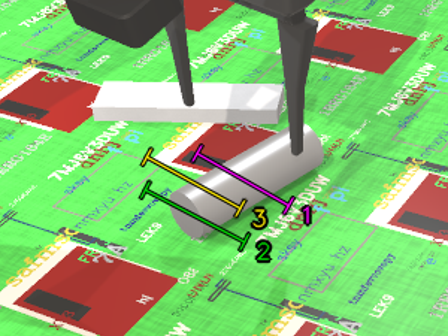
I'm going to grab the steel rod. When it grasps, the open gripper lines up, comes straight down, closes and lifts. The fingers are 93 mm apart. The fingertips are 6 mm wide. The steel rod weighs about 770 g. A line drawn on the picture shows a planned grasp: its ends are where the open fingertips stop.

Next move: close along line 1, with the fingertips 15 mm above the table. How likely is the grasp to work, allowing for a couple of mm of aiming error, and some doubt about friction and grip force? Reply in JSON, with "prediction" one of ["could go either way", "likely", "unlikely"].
{"prediction": "likely"}
